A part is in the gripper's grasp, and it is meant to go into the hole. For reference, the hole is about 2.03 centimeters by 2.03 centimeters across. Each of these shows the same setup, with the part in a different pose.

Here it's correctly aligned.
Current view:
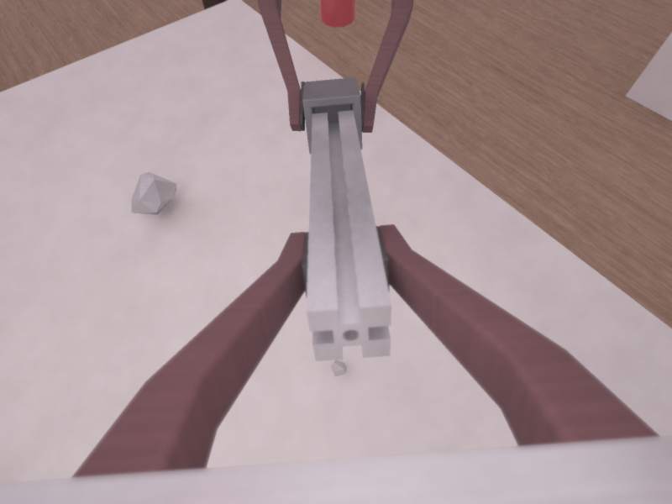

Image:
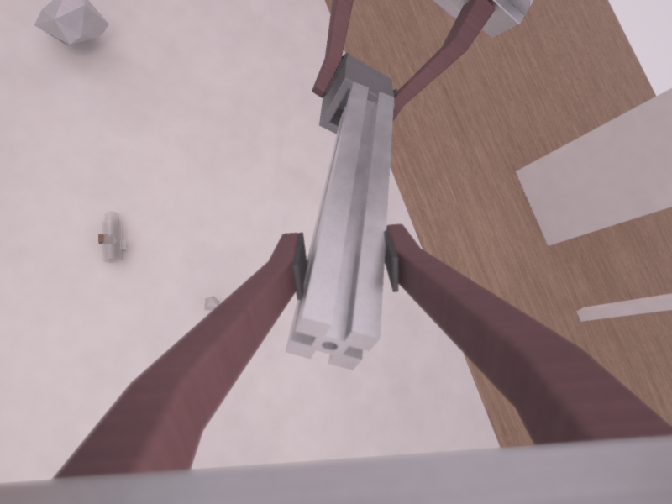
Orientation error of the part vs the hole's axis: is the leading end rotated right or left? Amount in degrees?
right, 5°
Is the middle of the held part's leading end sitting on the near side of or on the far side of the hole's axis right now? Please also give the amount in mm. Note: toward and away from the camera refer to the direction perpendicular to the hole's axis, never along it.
near side, 10 mm
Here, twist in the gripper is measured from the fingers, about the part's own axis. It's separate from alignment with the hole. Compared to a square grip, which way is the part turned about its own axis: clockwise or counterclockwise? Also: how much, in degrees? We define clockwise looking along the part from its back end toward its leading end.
clockwise, 22°
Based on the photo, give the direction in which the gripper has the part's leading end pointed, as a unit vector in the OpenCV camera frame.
[0.13, -0.74, 0.67]
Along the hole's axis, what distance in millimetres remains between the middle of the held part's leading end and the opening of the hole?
11 mm
